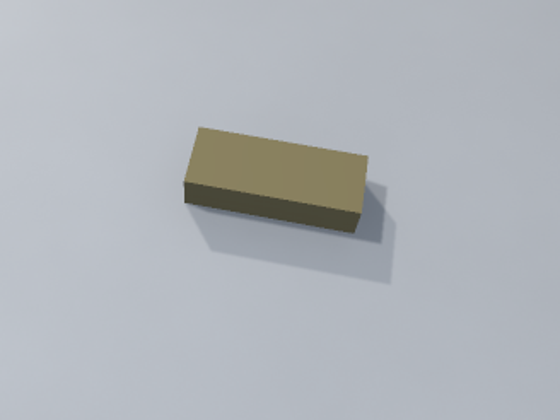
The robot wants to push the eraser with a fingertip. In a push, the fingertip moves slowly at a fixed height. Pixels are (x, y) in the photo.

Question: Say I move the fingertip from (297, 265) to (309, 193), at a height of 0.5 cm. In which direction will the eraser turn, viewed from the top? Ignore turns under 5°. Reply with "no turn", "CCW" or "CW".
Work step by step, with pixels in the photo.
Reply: In the photo, it goes mostly up.
The center of mass is at (275, 179).
The push's line passes right of the center of mass.
Pushing up, right of the center of mass, turns it counterclockwise.
Answer: CCW
